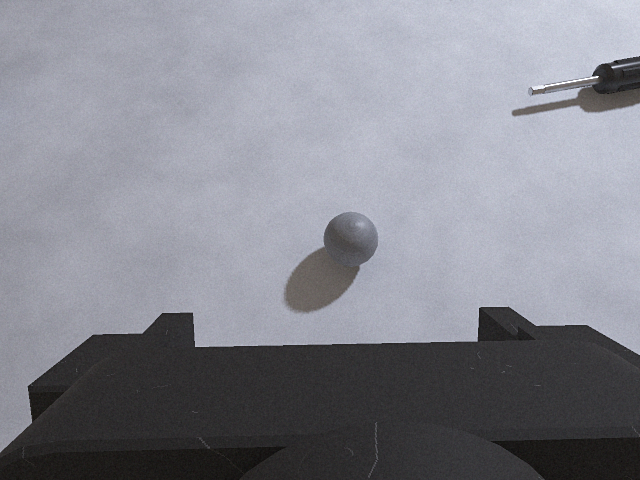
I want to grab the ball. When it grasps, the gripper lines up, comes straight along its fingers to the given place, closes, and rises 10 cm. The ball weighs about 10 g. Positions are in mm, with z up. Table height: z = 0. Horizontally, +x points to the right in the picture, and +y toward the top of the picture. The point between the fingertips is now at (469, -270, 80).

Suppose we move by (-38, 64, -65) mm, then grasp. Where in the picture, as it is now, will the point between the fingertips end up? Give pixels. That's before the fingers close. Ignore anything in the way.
(262, 261)

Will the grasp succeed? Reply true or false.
false

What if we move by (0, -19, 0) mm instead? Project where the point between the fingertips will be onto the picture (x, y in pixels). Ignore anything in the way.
(338, 384)

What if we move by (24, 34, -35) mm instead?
(382, 288)

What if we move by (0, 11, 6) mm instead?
(337, 298)
